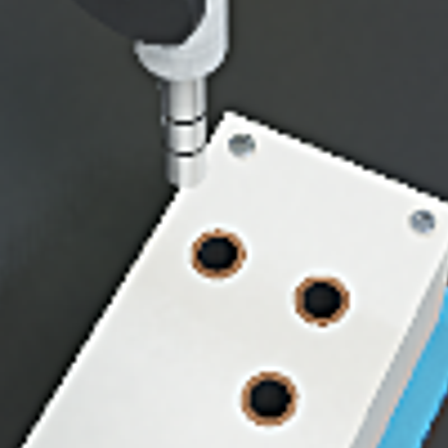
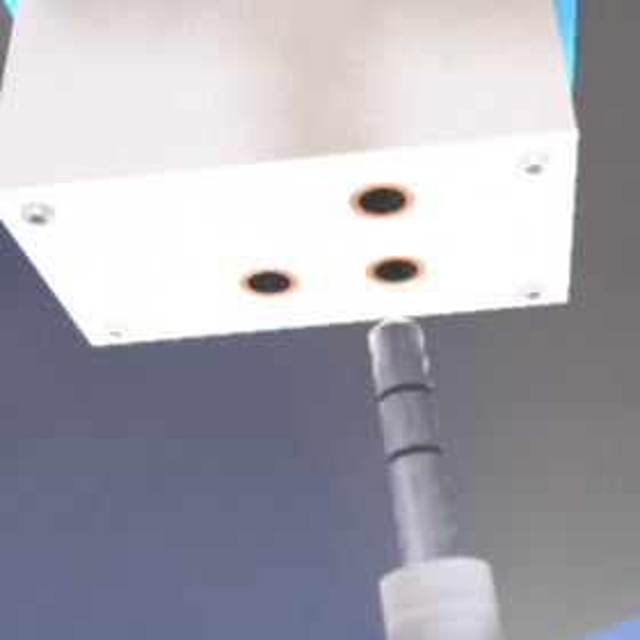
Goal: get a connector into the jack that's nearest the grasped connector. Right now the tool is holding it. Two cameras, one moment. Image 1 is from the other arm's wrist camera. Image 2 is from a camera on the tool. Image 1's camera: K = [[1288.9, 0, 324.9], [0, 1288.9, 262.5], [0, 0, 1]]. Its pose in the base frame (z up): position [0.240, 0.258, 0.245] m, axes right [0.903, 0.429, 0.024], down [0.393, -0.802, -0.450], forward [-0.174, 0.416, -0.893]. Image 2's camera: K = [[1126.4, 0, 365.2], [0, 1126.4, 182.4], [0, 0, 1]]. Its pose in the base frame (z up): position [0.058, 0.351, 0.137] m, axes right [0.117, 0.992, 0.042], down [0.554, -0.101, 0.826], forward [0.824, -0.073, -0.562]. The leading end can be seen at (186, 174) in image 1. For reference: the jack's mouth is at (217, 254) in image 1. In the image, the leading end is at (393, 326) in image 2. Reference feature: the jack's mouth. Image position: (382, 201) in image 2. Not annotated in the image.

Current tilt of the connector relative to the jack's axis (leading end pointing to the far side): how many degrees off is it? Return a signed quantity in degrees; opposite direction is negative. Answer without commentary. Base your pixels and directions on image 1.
-4
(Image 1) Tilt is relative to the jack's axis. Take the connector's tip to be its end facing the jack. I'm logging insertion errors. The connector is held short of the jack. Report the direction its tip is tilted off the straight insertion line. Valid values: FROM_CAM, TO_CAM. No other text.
TO_CAM
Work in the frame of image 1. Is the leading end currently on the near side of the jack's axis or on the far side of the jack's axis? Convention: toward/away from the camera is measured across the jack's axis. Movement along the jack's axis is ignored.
far side
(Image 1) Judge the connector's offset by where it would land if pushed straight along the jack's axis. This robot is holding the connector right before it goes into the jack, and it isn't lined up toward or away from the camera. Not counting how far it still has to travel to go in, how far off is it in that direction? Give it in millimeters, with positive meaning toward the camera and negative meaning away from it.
-3.3 mm
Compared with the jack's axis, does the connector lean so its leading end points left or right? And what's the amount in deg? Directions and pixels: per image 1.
3 degrees left
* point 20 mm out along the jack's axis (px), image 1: (211, 194)
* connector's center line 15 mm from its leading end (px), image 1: (184, 114)
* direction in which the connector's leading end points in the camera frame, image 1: [-0.07, 0.52, 0.85]
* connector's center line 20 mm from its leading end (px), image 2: (420, 485)
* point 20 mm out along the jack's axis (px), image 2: (390, 333)
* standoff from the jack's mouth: 21.3 mm
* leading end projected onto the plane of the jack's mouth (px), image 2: (384, 181)
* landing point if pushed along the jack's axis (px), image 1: (195, 239)
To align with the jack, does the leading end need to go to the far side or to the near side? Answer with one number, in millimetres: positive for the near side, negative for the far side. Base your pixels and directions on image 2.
-4.6
